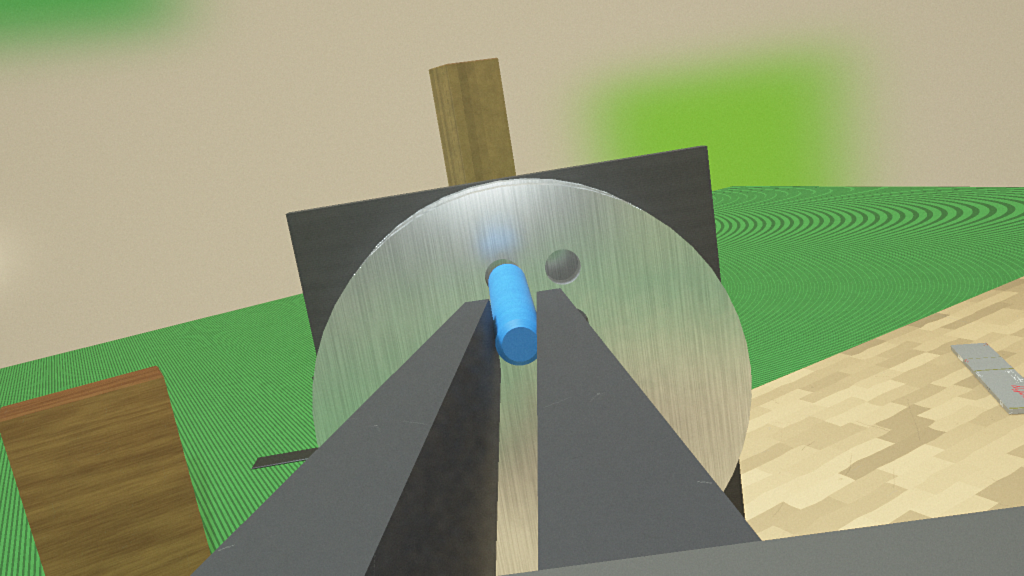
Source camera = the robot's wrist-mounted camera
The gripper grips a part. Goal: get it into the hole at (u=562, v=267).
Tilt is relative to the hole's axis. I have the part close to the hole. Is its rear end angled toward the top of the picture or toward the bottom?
Bottom

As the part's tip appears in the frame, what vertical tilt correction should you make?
Tip tilted down

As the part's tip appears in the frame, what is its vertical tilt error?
Tip tilted up

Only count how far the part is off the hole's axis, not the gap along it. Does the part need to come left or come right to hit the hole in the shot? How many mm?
Right, 14.3 mm

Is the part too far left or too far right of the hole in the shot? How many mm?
Left, 14.3 mm

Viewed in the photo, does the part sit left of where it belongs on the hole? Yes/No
Yes
